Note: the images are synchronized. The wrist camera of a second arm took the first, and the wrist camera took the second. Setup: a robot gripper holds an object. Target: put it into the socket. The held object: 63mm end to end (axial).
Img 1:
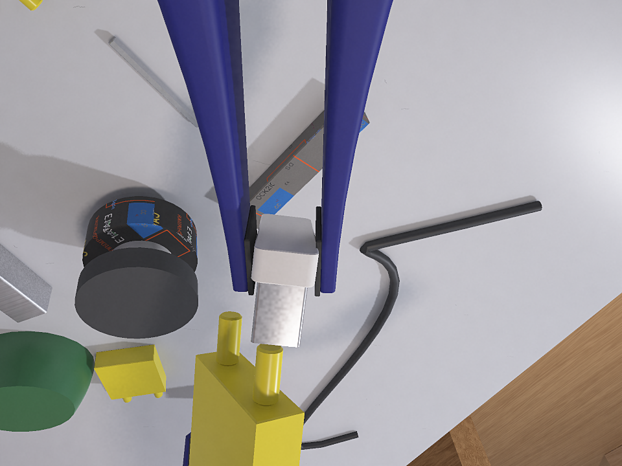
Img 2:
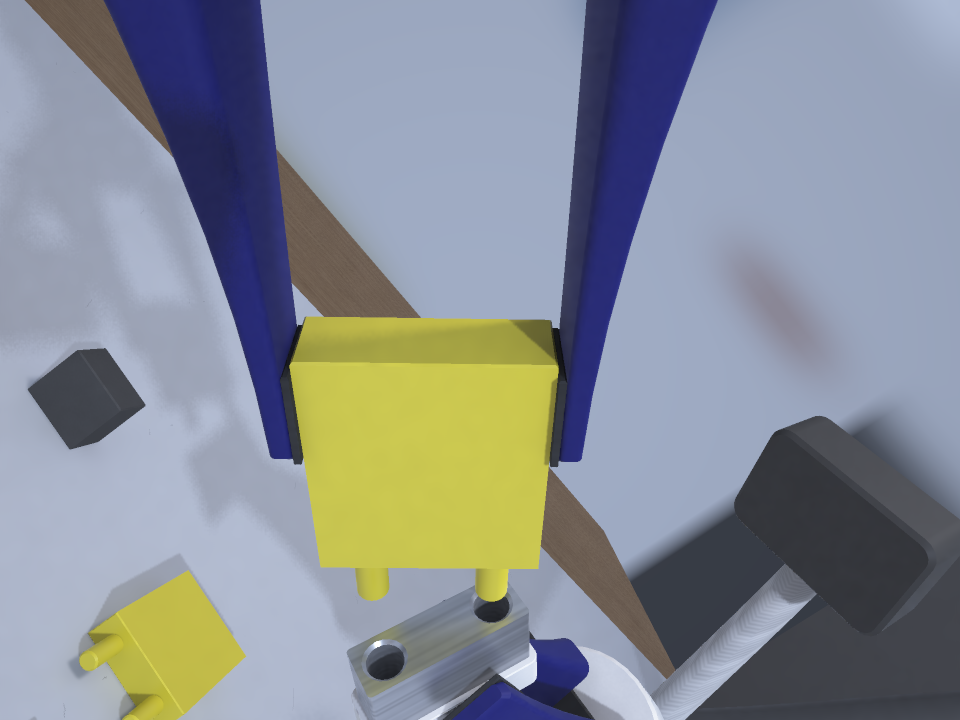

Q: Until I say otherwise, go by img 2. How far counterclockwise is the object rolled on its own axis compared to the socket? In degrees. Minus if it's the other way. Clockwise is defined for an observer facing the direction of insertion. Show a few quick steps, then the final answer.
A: Across its tip, its midline runs from (357, 588) to (506, 589)
Matched to the socket, that would run from (363, 620) to (496, 560)
So it's rolled about 29° clockwise
Answer: -29
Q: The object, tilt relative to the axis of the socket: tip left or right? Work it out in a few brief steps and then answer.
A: Tip at (432, 589)
50 mm back along its center line: (427, 403)
If it were straight, that would be at (407, 405)
The difference has a component of 20.6 px right
At about 5.92 px/mm, that's 20.6 / 5.92 = 3.5 mm
Its back end leans asin(3.5 / 50) = 4° that way, so its tip points left
Answer: left
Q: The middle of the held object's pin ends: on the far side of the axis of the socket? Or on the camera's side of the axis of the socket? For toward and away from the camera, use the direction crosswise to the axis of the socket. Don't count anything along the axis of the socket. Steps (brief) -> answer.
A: Img 2: tip at (432, 589), socket at (439, 631)
Img 1: tip at (249, 329), socket at (276, 315)
Let g be the gap along the axis, d the offset away from img 2's camera, and s the offset to the right in img 2
s ≈ -0.3 mm
In img 2 it looks 8.3 mm out along the axis: 0.56 g + 0.83 d = 8.3
In img 1 it looks 4.6 mm out along the axis: 0.92 g + 0.15 d + 0.36 s = 4.6
Solving: g = 3.9 mm, d = 7.4 mm
Answer: far side
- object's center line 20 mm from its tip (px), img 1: (243, 397)
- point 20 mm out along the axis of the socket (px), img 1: (269, 380)
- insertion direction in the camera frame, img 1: [0.13, -0.96, -0.23]
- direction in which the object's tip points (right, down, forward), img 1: [0.10, -0.98, -0.17]
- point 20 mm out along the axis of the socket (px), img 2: (431, 568)
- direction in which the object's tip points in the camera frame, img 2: [-0.02, 0.81, 0.59]
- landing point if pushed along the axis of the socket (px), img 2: (433, 600)
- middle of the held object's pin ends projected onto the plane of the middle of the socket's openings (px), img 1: (250, 316)
